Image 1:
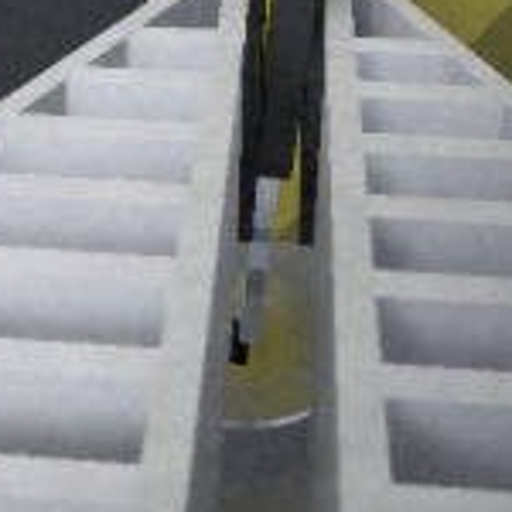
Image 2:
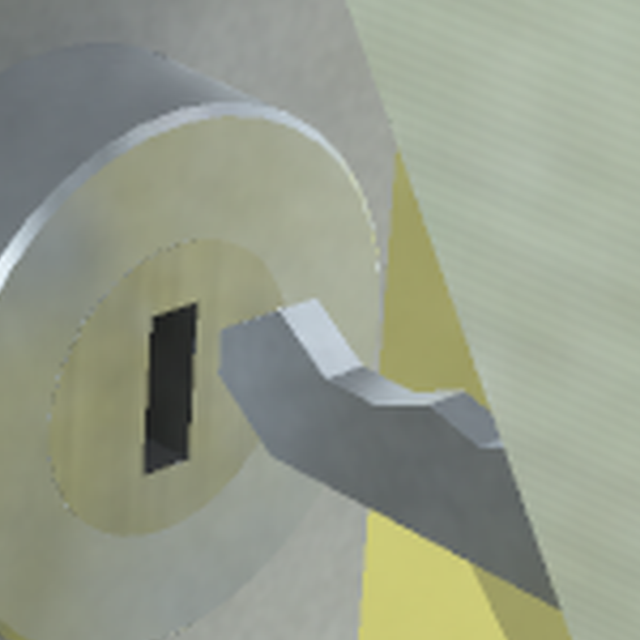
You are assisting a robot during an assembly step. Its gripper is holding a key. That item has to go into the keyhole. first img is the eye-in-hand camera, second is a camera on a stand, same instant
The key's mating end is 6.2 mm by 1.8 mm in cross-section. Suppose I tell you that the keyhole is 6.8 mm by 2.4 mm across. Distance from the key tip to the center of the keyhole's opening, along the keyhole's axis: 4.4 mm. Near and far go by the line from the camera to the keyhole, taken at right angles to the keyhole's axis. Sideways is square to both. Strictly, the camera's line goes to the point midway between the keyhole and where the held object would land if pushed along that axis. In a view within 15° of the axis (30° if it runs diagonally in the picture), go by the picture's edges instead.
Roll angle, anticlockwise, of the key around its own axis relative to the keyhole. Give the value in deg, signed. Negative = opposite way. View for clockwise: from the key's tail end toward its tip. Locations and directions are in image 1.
1

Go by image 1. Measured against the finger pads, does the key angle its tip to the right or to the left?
Left

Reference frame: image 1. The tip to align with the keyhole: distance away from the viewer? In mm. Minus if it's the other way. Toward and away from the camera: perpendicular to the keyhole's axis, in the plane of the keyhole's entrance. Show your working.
Image 1: tip at [248, 336], keyhole at [238, 341]
Image 2: tip at [237, 345], keyhole at [169, 388]
Let g be the gap along the axis, d the offset away from image 1's camera, and s the offset to the right in image 1
s ≈ 1.0 mm
In image 1 it looks 0.6 mm out along the axis: 0.73 g + 0.69 d = 0.6
In image 2 it looks -2.6 mm across the axis (down is positive): 0.83 d + 0.55 s = -2.6
Solving: g = 4.4 mm, d = -3.8 mm
Answer: 3.8
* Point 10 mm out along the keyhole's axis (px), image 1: [247, 267]
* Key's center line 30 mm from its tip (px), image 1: [279, 85]
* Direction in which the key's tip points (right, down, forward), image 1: [-0.07, 0.88, 0.48]
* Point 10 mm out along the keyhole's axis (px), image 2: [353, 486]
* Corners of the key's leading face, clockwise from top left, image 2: [220, 329], [257, 316], [254, 361], [218, 374]
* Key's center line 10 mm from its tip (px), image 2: [429, 444]
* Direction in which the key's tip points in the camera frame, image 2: [-0.57, -0.33, 0.75]
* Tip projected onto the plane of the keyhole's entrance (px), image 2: [157, 304]
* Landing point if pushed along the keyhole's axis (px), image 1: [244, 368]
